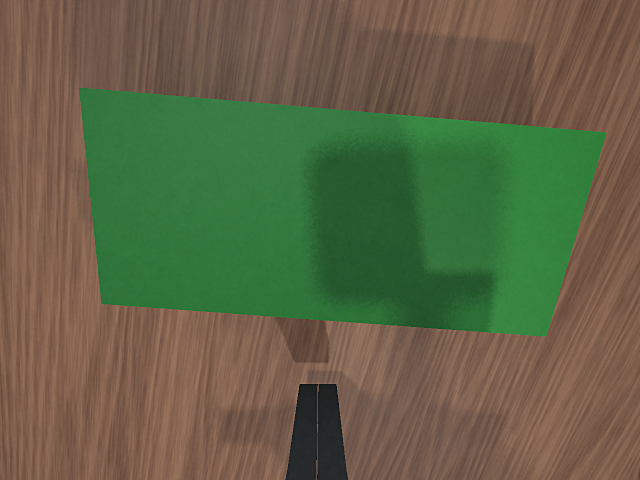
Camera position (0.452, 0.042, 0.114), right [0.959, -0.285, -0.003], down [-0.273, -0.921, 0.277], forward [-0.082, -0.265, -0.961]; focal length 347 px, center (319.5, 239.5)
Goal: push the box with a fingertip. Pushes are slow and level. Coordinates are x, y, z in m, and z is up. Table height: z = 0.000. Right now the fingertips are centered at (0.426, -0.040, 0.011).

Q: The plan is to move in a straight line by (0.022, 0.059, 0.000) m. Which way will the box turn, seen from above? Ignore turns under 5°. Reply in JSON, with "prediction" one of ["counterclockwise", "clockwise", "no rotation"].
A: {"prediction": "no rotation"}

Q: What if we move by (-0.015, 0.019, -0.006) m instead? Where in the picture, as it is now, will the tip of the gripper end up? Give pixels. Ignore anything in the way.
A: (261, 347)
